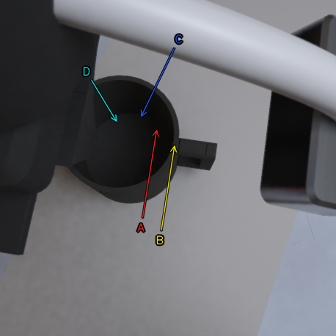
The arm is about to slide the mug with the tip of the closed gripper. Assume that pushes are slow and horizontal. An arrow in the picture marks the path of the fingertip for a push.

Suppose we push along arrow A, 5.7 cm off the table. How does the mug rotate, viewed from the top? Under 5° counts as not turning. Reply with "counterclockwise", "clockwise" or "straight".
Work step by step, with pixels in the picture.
The push goes from (142, 217) to (156, 130).
In the picture, it goes mostly up.
The center of mass is at (133, 148). Projected to the push's height, it's at (130, 142).
The push's line passes right of the center of mass.
Pushing up, right of the center of mass, turns it counterclockwise.
Answer: counterclockwise
